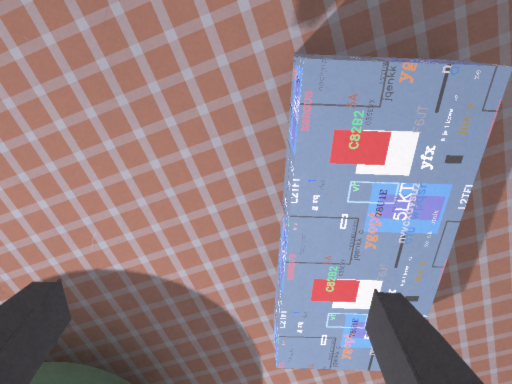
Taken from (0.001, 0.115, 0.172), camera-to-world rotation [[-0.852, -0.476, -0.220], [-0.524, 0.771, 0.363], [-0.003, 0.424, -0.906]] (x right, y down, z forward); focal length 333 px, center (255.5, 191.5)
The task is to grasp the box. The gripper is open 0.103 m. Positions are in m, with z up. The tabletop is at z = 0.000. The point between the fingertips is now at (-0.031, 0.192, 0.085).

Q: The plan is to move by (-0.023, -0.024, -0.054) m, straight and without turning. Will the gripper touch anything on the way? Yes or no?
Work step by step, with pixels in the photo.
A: Path of the gripper's tip: (218, 304) to (296, 207)
Height above the table: 0.085 m to 0.031 m
After 0.058 m, a finger hits the box at (407, 201).
Answer: Yes
